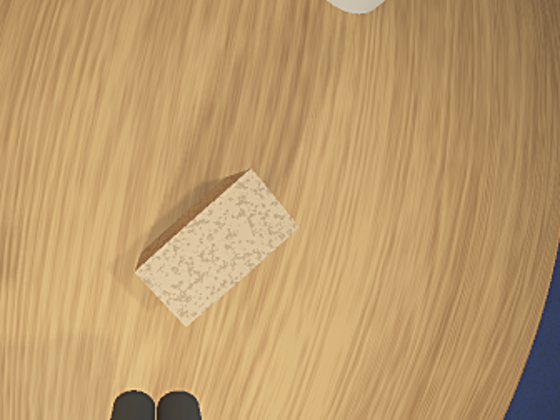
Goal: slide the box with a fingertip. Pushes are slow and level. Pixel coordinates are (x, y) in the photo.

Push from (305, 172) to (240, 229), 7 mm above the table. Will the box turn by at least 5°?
Yes.
